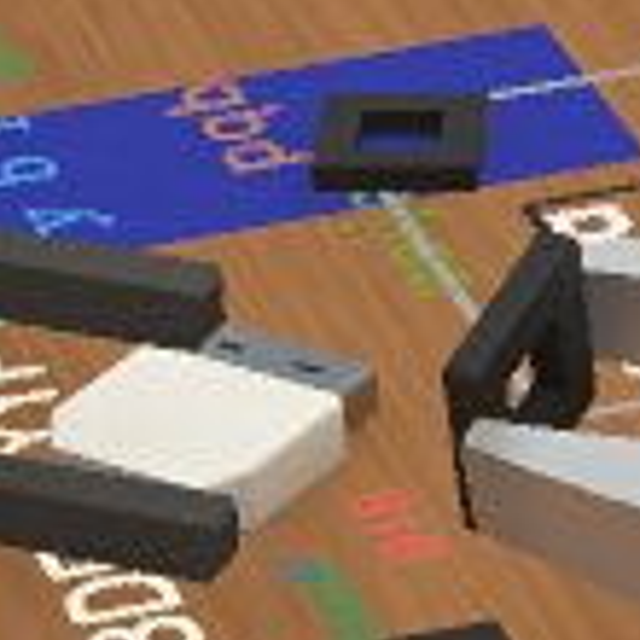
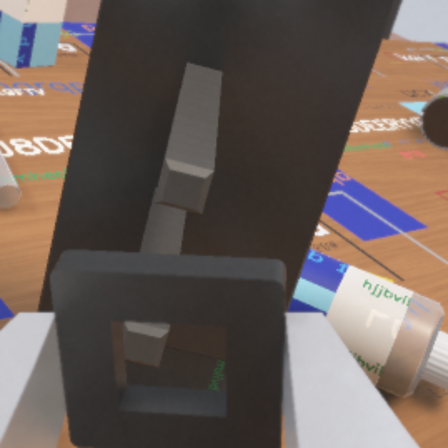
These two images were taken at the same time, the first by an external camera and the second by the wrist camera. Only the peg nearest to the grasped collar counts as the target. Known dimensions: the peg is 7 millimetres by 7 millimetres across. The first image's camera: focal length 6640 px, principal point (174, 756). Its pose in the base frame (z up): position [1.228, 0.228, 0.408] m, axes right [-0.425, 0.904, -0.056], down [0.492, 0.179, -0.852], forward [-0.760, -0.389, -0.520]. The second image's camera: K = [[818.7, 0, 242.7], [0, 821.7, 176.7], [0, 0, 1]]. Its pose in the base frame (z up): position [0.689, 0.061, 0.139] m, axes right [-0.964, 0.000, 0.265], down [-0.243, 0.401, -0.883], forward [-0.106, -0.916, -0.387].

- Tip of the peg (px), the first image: (214, 310)
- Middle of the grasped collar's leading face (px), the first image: (502, 378)
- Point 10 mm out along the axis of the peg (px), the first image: (303, 325)
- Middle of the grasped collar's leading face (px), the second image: (176, 345)
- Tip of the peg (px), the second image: (183, 189)
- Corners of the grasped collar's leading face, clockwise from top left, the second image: (60, 247), (286, 258), (282, 434), (80, 421)
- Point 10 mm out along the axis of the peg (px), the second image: (178, 222)
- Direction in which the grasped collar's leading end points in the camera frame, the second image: [0.09, -0.44, 0.89]
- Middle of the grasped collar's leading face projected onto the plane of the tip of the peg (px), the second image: (192, 215)
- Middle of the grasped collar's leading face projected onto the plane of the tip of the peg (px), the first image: (225, 331)
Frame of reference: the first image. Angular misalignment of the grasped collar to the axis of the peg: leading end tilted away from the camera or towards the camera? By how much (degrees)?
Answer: Away, 2 degrees
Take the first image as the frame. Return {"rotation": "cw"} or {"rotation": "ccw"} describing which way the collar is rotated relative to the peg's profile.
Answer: {"rotation": "ccw"}
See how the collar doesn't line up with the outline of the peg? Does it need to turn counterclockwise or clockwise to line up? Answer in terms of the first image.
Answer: clockwise
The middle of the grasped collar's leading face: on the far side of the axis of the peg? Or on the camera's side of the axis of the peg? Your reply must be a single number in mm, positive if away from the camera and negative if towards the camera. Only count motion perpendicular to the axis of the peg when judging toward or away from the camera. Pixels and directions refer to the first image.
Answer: 4
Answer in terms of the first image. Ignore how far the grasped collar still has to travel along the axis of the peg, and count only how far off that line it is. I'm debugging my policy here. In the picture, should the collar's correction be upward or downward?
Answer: Upward
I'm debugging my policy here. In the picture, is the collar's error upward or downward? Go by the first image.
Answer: Downward
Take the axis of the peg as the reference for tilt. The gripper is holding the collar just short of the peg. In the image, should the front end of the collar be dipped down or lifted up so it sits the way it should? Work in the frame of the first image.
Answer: down
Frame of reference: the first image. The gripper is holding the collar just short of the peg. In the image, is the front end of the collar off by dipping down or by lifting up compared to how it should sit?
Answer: up
